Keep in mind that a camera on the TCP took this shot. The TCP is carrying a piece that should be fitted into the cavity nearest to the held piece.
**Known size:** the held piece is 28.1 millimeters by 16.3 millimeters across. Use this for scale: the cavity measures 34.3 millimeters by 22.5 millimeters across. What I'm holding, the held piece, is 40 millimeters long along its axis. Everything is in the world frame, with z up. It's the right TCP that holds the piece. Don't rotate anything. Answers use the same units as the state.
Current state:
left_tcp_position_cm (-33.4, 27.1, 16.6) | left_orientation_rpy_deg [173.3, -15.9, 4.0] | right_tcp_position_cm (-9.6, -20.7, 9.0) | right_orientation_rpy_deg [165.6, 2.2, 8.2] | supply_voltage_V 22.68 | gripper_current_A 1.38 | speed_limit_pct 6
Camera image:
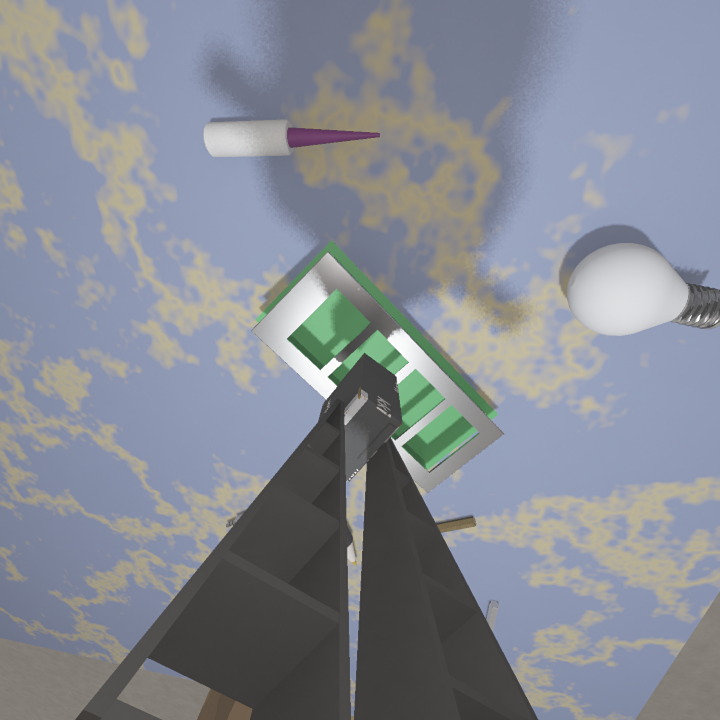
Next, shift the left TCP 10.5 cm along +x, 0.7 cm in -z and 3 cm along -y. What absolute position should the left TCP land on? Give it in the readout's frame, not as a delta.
(-22.9, 24.1, 15.9)
